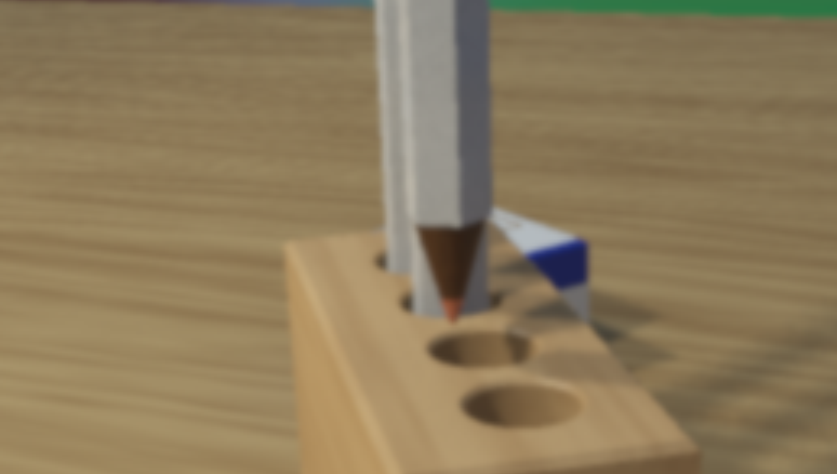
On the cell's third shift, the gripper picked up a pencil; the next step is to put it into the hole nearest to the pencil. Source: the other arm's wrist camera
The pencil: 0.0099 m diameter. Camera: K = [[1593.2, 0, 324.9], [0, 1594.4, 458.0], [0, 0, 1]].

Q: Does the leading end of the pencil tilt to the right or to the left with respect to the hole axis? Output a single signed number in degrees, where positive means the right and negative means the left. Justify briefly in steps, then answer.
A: Leading end at (453, 322)
30 mm back along its center line: (444, 56)
If it were straight, that would be at (445, 56)
The difference has a component of 0.3 px to the left
At about 9.47 px/mm, that's 0.3 / 9.47 = 0.0 mm
Its back end leans asin(0.0 / 30) = 0° that way
=> 0

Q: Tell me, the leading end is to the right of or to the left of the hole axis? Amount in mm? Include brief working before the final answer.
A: Leading end at (453, 322), hole at (484, 346)
Gap along the axis ≈ 4.0 mm
Pushed straight in, it lands at (454, 354)
Its miss has a component of 30.3 px to the left
Scale that way ≈ 8.69 px/mm
Offset = 30.3 / 8.69 = 3.5 mm
=> Left, 3.5 mm

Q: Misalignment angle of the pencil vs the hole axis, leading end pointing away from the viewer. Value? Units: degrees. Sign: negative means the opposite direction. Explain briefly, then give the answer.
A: If it were straight, the pencil would be seen about 69° from end-on
It's seen about 70° from end-on
Its back end leans 70 - 69 = 1° away from the viewer, so its leading end points toward the viewer
=> -1

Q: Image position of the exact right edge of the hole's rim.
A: (538, 344)

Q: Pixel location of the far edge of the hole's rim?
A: (483, 327)

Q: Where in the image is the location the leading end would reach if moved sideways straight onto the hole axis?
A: (483, 314)

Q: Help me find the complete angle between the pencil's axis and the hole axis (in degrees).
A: 0 degrees
